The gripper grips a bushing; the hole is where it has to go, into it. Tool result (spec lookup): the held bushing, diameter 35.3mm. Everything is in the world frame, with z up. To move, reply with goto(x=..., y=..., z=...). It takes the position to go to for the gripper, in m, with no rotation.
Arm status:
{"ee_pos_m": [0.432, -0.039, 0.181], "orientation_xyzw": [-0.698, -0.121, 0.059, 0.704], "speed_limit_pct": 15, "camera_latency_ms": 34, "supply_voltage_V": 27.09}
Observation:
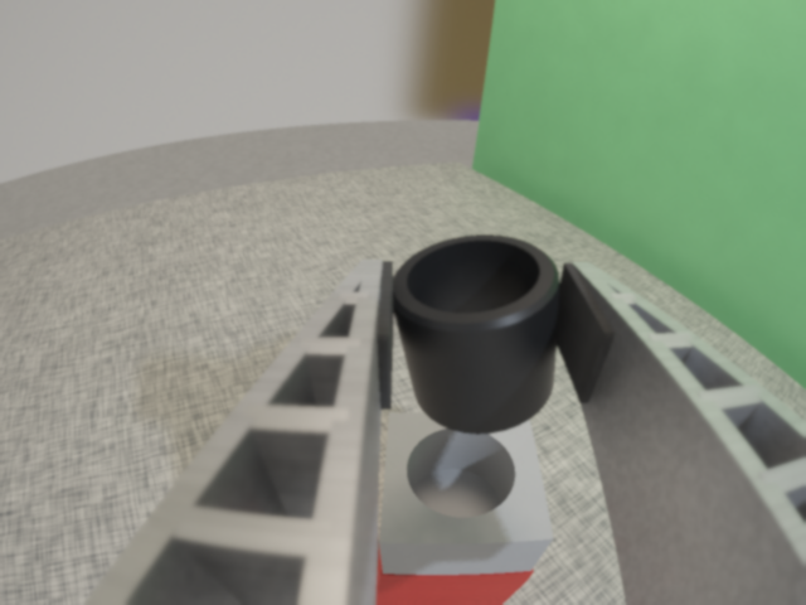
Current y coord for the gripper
-0.039
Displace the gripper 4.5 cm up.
goto(x=0.432, y=-0.039, z=0.226)
